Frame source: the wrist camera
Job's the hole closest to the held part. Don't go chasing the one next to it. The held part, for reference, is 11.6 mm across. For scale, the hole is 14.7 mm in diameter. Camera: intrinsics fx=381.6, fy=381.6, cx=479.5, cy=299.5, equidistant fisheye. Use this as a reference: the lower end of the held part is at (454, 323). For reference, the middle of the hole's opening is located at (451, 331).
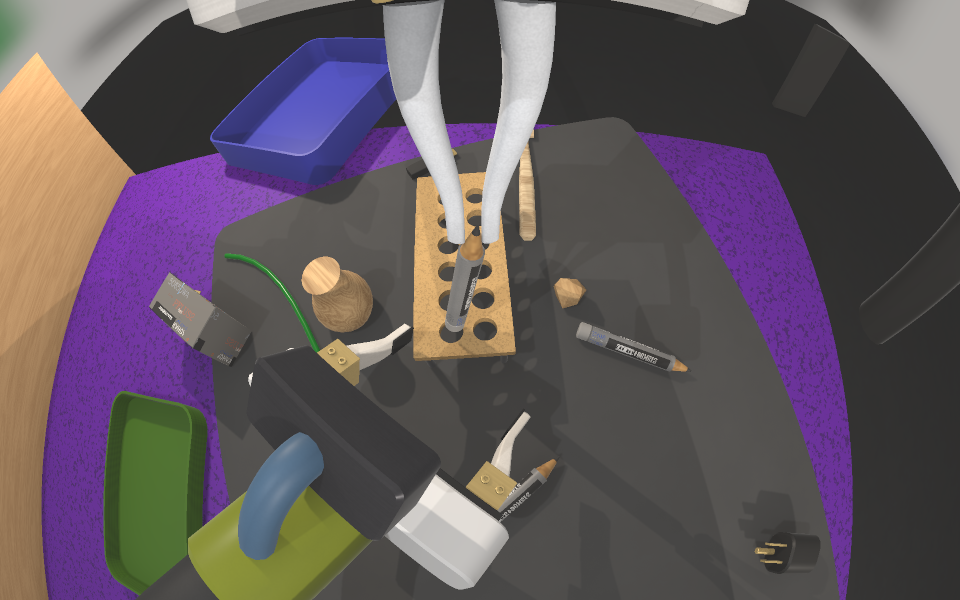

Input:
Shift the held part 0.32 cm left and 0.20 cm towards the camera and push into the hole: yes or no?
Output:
No. Swing the held part's rear end 11.7° left, pivoting on its lower end. Then make that move, and guide it straight in.
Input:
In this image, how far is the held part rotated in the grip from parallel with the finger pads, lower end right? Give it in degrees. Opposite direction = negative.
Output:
-8.8
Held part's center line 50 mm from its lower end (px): (464, 279)
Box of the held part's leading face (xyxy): [446, 316, 462, 331]
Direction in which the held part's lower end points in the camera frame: [-0.16, 0.47, 0.87]
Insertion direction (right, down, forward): [0.03, 0.41, 0.91]
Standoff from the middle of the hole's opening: 0.55 cm
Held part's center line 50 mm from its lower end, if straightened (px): (444, 286)
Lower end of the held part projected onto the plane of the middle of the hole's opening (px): (455, 326)
